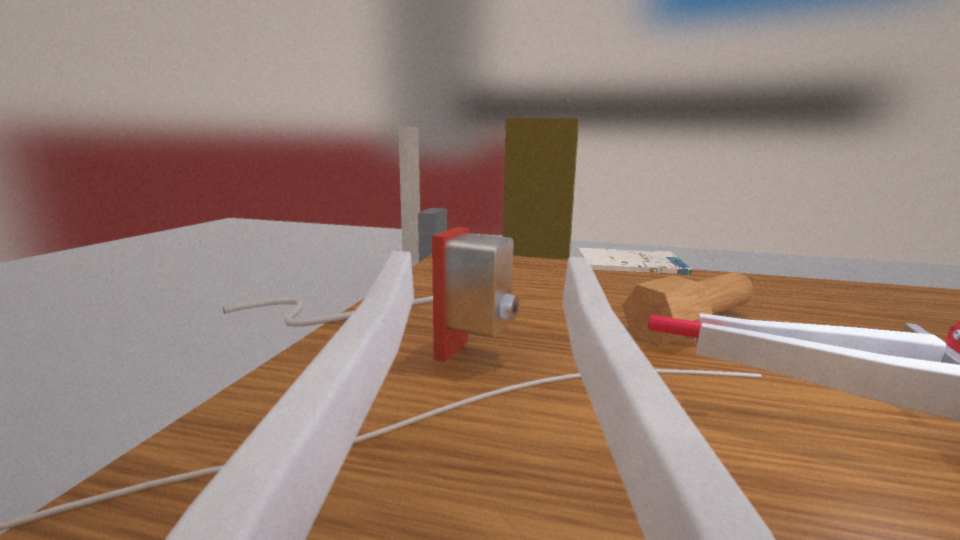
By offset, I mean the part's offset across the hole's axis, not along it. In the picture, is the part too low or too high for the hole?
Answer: It's too high in the picture.

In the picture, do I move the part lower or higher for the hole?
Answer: Move it lower in the picture.
